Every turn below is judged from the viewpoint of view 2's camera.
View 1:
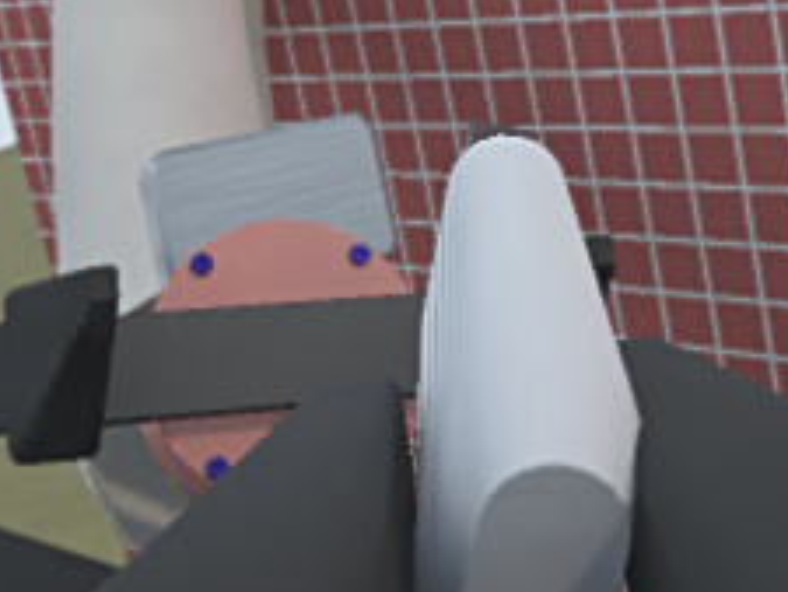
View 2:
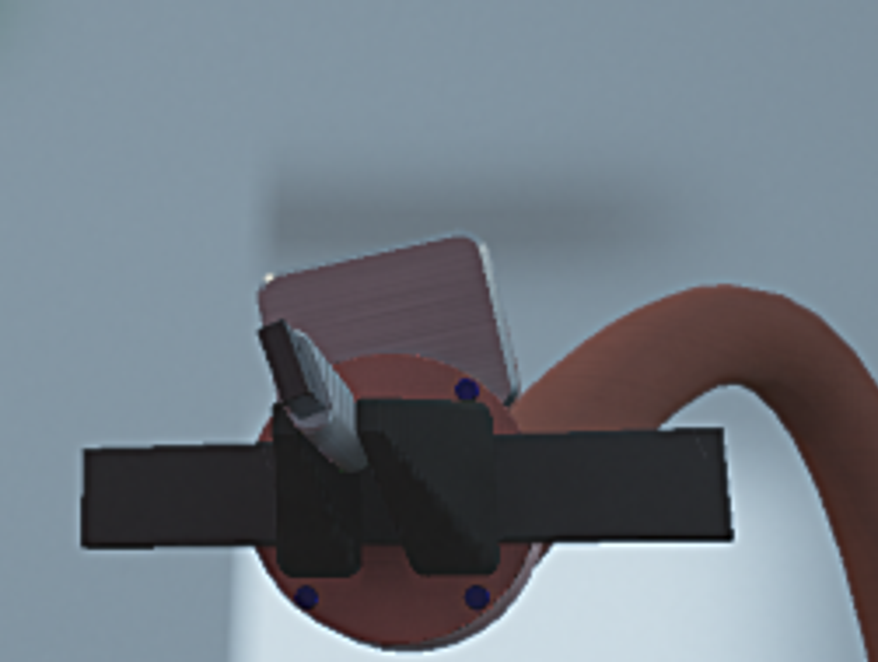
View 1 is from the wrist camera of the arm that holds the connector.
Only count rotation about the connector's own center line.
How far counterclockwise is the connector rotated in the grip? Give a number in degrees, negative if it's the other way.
19

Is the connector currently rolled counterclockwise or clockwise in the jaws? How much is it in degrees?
Counterclockwise, 19 deg
